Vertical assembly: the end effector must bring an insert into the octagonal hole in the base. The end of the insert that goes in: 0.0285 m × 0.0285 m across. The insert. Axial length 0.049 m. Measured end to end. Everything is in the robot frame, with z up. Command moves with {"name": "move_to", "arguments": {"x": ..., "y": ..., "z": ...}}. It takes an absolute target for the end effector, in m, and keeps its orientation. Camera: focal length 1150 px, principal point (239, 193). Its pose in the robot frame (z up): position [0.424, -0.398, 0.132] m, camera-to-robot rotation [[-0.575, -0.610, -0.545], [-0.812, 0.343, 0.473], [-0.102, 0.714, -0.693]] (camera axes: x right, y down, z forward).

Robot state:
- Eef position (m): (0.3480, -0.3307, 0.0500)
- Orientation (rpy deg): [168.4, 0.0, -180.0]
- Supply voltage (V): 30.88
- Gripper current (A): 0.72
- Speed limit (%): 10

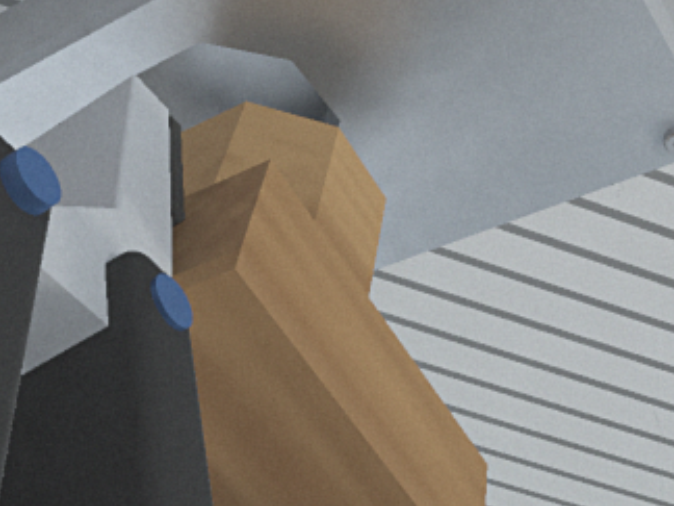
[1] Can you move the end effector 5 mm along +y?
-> {"name": "move_to", "arguments": {"x": 0.3480, "y": -0.3257, "z": 0.0500}}
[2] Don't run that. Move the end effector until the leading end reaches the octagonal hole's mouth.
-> {"name": "move_to", "arguments": {"x": 0.3529, "y": -0.3258, "z": 0.0392}}
